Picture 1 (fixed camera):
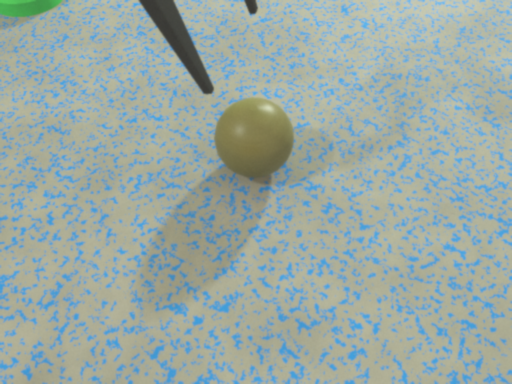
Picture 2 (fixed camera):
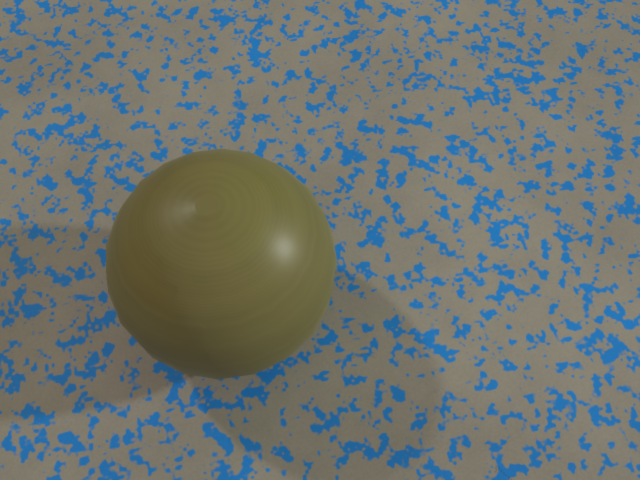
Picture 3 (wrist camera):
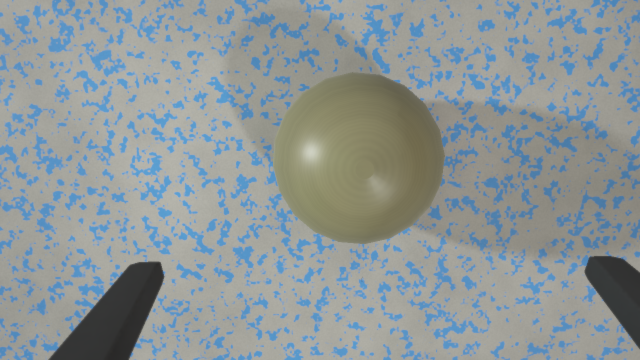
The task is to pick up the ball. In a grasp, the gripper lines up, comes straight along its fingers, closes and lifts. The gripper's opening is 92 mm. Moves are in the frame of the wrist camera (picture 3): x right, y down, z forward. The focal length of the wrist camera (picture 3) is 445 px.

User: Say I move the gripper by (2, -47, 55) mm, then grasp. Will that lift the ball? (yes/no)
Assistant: no

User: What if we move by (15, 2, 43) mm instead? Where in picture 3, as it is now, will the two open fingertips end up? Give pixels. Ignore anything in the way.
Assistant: (258, 248) and (552, 244)

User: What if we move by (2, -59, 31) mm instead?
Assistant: (207, 42) and (528, 35)

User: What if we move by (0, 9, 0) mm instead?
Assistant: (162, 311) and (586, 306)

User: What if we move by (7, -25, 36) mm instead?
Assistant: (229, 161) and (537, 157)
